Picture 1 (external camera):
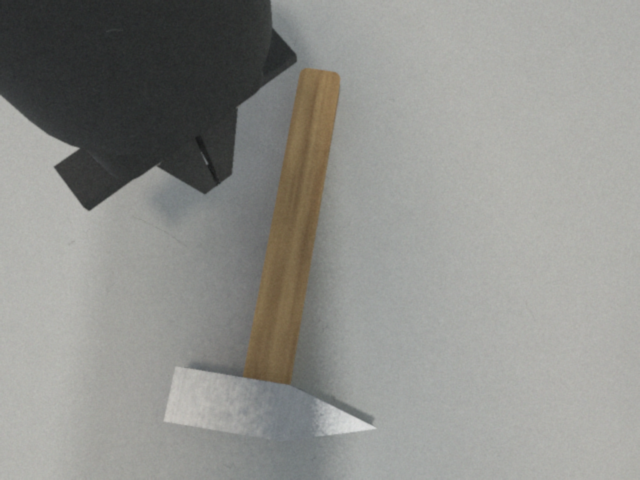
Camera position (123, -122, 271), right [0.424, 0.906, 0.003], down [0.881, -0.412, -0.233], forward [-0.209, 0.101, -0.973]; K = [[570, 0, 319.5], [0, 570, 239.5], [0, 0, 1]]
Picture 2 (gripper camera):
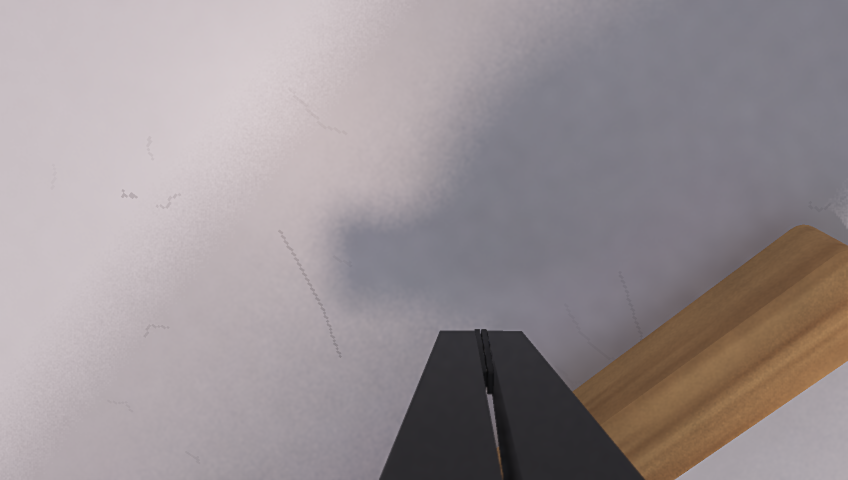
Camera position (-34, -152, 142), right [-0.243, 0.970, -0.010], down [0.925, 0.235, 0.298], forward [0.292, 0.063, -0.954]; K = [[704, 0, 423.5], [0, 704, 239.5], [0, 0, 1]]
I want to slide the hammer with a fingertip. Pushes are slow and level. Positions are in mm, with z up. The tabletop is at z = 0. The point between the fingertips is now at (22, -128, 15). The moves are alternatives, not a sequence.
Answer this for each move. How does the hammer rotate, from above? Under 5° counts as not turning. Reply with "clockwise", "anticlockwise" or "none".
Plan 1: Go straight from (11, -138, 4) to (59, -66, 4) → clockwise
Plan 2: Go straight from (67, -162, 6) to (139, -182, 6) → anticlockwise
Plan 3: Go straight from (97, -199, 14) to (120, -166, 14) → anticlockwise
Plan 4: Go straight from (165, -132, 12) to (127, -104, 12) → anticlockwise
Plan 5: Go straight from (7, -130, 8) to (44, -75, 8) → clockwise
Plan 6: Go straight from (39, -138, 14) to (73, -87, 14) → clockwise
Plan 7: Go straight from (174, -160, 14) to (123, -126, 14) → anticlockwise
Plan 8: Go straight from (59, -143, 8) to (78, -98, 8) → clockwise
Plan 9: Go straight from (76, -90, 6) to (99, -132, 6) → anticlockwise
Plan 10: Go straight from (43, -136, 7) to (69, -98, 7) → clockwise
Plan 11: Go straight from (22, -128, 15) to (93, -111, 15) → clockwise
